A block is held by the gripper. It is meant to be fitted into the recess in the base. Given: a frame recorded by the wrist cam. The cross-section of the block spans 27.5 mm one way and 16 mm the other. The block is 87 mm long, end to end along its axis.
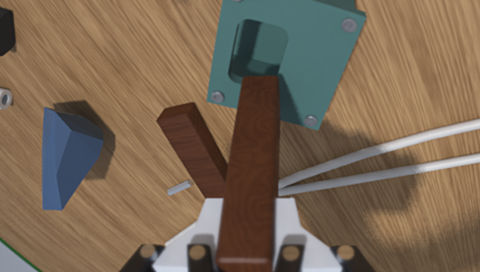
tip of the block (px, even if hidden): (262, 100)
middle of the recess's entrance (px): (256, 56)
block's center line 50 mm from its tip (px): (254, 186)
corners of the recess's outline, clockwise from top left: (239, 16), (291, 29), (272, 92), (226, 80)
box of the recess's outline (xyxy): [226, 16, 291, 92]
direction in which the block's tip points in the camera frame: [-0.01, -0.78, 0.63]
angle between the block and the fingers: 0°
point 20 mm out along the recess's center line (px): (248, 80)
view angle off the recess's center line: 31°
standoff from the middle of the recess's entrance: 8.8 mm
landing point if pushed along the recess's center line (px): (265, 89)
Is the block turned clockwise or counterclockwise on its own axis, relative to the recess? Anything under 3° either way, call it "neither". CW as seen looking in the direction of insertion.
counterclockwise
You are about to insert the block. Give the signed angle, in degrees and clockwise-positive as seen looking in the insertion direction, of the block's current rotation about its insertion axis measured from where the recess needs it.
-15°
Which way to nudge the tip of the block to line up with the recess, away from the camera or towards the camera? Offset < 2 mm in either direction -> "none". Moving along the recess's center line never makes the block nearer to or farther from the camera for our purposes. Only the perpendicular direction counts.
towards
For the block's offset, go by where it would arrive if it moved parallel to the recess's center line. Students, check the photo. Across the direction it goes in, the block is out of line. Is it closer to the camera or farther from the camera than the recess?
Farther
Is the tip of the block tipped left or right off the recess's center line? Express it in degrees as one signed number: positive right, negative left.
-6
